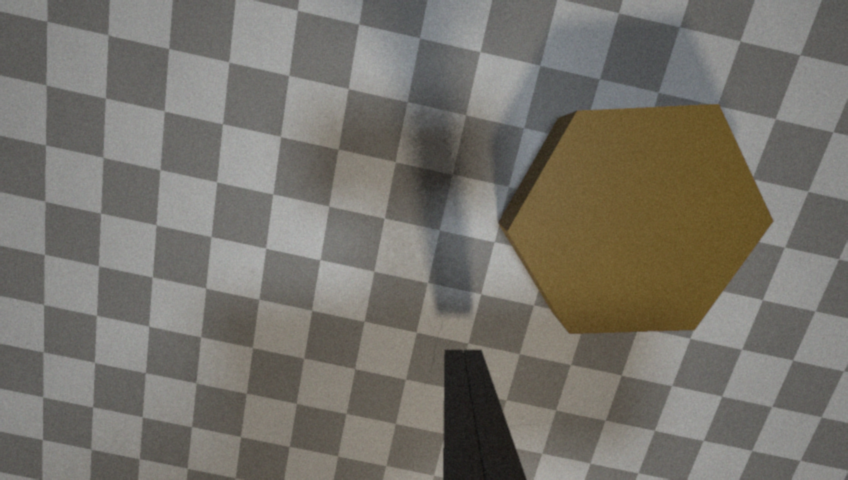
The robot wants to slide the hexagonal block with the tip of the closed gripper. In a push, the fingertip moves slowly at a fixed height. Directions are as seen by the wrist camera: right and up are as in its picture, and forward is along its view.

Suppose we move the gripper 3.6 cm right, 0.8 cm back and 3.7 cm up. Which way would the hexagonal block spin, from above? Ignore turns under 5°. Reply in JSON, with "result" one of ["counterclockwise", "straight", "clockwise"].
{"result": "straight"}

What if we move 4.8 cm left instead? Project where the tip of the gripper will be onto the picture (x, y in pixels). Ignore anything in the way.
(319, 364)

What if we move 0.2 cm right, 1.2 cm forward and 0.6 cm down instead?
(465, 369)

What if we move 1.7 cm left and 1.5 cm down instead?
(412, 408)

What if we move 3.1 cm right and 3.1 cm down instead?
(557, 457)

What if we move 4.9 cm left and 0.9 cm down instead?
(314, 391)

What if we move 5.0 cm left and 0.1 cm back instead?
(311, 366)
